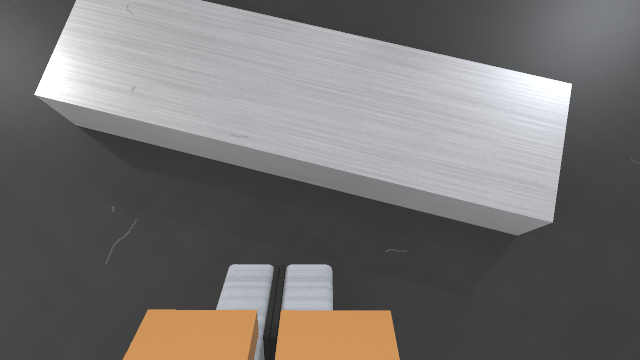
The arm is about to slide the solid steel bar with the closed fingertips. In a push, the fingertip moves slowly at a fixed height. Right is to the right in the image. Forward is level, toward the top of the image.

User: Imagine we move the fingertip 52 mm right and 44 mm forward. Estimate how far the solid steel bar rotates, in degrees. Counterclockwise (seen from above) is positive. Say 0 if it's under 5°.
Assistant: 23
